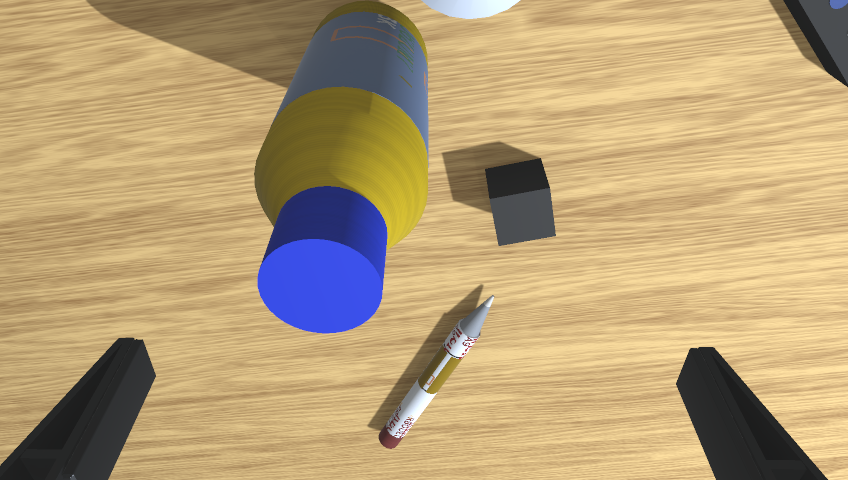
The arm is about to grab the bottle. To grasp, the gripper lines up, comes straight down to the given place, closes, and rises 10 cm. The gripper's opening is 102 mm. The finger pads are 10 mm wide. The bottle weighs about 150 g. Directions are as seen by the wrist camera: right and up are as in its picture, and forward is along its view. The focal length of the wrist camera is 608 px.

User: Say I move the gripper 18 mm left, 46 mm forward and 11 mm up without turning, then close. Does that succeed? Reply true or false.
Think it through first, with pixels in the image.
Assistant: Open fingertips: [159, 282] and [541, 289]
Their height above the table: 122 mm
Way in: clear.
The fingers overlap it by 20 mm from their tips.
They only catch its edge, so the first finger pushes it aside.
Answer: false
